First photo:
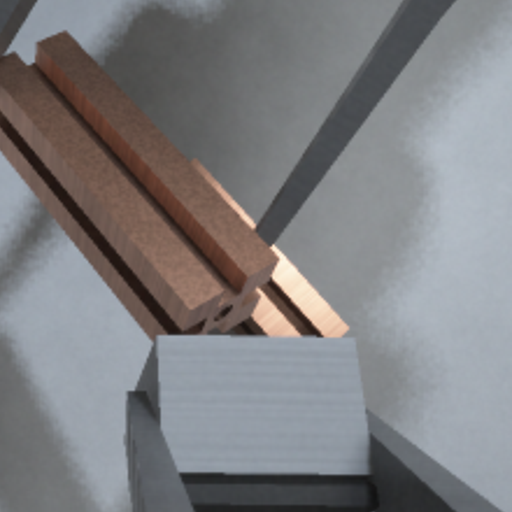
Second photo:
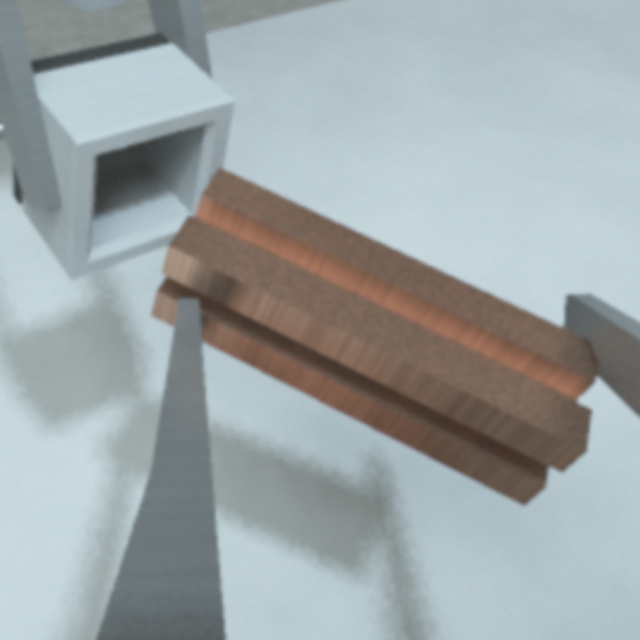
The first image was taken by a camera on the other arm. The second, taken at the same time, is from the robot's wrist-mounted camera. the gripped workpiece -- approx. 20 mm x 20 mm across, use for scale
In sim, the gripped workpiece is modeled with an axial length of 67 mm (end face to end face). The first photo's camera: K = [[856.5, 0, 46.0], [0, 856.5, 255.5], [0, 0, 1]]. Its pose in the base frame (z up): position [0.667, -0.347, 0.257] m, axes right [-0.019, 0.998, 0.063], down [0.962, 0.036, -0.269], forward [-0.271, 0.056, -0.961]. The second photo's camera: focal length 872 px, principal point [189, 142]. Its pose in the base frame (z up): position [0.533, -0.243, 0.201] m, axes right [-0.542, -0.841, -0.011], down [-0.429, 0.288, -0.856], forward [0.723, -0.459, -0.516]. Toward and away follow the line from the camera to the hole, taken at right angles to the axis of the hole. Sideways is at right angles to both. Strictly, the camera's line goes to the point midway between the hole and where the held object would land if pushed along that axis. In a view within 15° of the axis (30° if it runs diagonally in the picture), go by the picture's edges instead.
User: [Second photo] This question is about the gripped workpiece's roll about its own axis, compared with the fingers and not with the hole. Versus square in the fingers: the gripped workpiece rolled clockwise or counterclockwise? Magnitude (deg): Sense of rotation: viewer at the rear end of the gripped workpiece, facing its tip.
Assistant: clockwise, 22 deg
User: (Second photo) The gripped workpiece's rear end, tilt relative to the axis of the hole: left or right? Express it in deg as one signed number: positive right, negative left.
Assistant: 23
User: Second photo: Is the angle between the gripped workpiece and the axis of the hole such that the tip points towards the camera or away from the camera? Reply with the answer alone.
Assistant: towards
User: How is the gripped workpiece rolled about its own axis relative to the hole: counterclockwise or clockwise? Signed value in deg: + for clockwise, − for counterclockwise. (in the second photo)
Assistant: -5
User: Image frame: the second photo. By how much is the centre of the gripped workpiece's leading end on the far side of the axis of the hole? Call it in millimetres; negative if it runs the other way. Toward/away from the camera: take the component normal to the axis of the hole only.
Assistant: 2.8
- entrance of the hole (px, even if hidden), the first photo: [234, 365]
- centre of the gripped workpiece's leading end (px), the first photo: [223, 313]
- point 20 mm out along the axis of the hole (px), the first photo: [225, 259]
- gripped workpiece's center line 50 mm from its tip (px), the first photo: [68, 133]
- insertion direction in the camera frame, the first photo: [-0.01, 0.91, -0.41]
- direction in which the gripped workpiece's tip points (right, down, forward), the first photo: [0.55, 0.71, -0.44]
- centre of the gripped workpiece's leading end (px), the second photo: [184, 241]
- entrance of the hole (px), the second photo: [152, 191]
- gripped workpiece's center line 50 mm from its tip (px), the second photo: [460, 375]
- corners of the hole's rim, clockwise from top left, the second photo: [101, 159], [210, 127], [195, 219], [94, 254]
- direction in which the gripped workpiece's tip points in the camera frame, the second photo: [-0.89, -0.41, 0.18]
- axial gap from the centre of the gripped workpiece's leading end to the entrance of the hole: 10.7 mm
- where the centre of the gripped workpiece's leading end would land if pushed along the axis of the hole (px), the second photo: [152, 203]
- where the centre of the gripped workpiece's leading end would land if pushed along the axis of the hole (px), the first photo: [228, 370]
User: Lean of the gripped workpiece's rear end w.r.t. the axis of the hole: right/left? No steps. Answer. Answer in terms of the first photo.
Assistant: left
